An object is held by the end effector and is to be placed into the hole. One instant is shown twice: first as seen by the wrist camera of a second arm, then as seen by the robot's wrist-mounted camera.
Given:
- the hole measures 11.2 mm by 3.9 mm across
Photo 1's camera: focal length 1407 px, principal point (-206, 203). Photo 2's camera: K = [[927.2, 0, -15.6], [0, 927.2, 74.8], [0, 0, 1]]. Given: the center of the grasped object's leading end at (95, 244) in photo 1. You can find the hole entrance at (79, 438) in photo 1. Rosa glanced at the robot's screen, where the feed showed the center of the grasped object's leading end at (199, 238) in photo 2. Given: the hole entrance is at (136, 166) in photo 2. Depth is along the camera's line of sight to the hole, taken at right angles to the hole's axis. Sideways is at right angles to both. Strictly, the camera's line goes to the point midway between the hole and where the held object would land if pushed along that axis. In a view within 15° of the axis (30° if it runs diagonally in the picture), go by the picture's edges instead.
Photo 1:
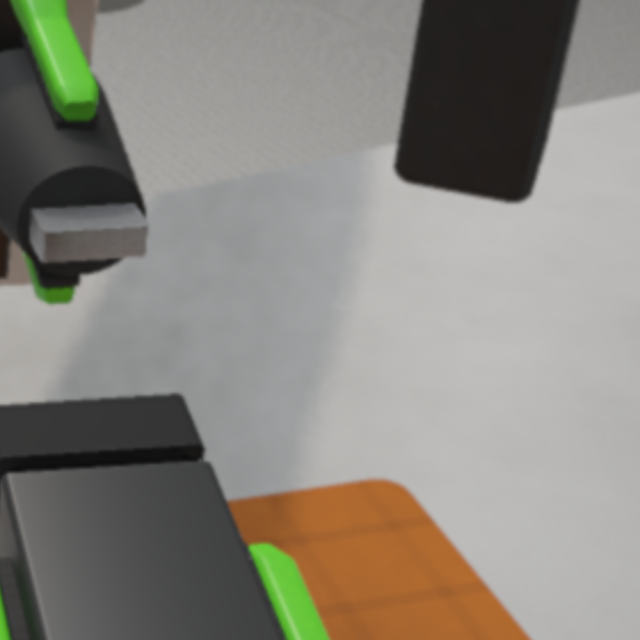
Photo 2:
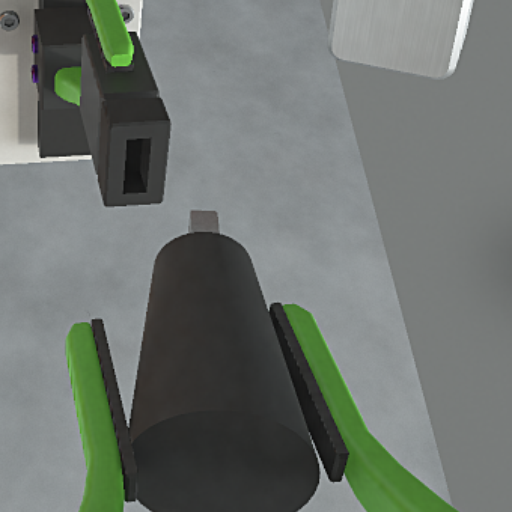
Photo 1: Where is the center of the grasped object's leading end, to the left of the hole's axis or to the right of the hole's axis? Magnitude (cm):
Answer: right, 0.7 cm
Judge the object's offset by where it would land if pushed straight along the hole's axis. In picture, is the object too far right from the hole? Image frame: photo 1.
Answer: Yes
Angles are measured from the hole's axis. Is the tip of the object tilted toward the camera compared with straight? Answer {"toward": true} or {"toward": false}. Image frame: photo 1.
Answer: {"toward": true}
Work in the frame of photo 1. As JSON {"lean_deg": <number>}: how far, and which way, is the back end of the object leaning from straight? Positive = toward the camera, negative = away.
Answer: {"lean_deg": -10}
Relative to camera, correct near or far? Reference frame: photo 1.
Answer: Far
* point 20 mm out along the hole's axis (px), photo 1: (35, 297)
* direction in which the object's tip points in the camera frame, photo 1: [0.06, 0.39, -0.92]
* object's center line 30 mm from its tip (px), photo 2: (216, 436)
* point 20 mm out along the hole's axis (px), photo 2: (164, 256)
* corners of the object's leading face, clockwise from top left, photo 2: (190, 209), (216, 211), (208, 266), (184, 264)
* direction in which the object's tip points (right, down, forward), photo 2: [0.13, -0.57, 0.81]
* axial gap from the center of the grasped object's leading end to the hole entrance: 2.4 cm
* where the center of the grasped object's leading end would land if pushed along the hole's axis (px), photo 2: (161, 132)
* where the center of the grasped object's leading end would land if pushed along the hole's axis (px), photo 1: (158, 404)
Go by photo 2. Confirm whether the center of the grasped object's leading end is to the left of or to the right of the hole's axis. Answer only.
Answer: right
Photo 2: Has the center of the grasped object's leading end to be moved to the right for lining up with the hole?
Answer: no
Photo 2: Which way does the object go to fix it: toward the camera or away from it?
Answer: Away from the camera, 5 mm.
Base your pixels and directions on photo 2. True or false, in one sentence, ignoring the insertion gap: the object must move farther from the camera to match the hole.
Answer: True, it must move farther from the camera.
